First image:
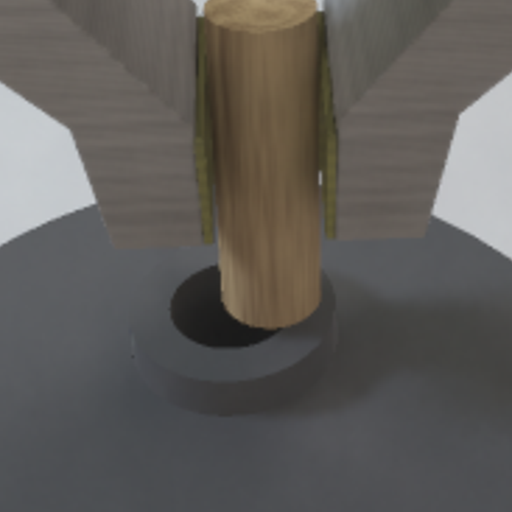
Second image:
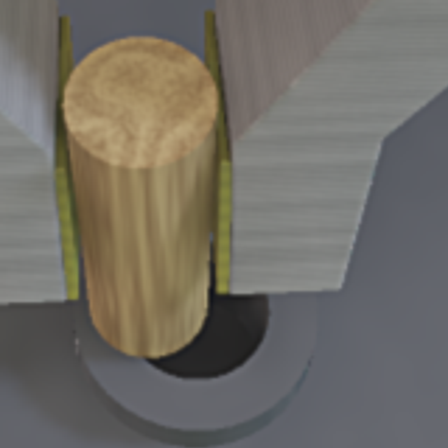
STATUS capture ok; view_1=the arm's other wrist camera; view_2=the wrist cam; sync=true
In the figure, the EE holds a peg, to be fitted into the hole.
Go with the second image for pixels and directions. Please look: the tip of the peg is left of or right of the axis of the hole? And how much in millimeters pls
4.9 mm left

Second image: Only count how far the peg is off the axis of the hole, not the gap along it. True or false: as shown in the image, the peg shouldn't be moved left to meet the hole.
True

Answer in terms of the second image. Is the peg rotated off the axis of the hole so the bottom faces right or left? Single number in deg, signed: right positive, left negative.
+1
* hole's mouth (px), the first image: (232, 303)
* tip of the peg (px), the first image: (271, 293)
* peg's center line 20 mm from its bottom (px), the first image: (266, 154)
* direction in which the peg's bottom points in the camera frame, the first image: [0.03, 0.90, 0.43]
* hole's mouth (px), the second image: (195, 307)
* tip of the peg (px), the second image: (148, 300)
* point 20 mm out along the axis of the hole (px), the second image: (201, 219)
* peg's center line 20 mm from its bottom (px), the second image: (144, 210)
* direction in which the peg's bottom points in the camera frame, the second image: [0.02, 0.59, 0.80]
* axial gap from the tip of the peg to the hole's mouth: 1.5 mm
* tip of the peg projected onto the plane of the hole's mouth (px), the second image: (148, 306)
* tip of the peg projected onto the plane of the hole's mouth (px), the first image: (272, 302)
